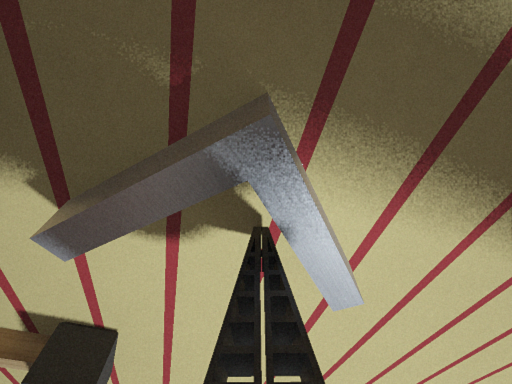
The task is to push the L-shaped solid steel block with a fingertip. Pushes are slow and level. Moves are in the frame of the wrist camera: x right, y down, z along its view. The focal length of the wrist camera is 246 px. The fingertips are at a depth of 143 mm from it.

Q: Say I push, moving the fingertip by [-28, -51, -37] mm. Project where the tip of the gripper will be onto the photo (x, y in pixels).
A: [198, 132]

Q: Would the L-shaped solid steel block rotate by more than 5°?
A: No.
